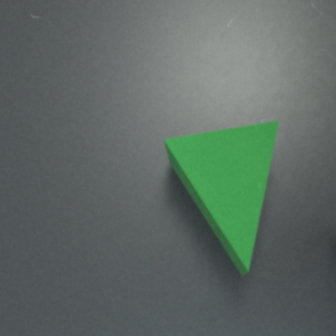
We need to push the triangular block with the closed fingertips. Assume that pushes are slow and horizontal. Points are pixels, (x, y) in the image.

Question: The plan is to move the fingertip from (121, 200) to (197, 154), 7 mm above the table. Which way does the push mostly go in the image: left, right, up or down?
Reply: right

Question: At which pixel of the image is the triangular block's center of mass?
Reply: (228, 185)

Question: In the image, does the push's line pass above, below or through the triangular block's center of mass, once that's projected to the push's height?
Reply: Above it

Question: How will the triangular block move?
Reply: It slides, and turns clockwise by about 40° (seen from above).
